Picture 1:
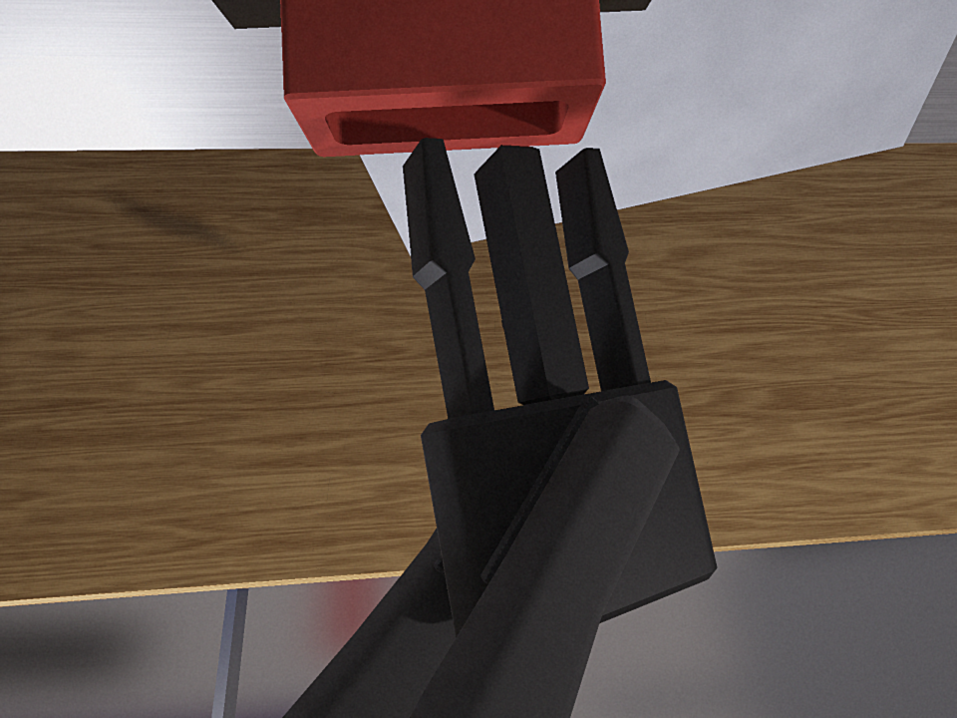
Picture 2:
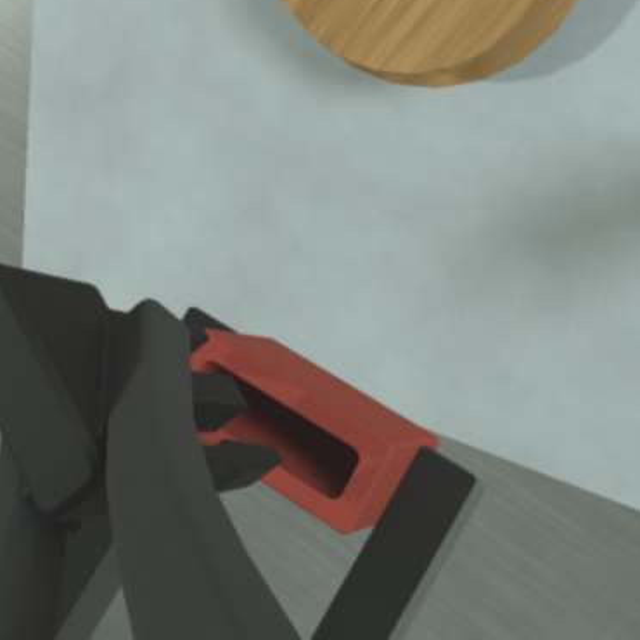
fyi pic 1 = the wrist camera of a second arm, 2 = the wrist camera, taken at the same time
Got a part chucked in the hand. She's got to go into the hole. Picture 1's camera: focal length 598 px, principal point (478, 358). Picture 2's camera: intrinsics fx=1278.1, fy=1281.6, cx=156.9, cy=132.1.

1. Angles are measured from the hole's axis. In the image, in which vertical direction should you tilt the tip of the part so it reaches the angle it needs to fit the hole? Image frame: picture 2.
Up

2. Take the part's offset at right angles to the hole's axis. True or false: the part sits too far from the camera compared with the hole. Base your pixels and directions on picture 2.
True

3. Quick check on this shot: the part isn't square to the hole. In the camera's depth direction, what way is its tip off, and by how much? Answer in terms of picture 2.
Toward the camera, 7°

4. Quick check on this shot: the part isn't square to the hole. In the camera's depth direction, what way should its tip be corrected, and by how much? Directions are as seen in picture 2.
Away from the camera, 7°

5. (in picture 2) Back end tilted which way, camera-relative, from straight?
Away from the camera.

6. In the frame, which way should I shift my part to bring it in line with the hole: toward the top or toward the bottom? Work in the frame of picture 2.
bottom

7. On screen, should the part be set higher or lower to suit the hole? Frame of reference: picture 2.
lower

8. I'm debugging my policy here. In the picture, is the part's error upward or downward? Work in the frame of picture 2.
Upward

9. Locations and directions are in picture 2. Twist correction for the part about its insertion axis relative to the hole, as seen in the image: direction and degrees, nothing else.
counterclockwise 25°
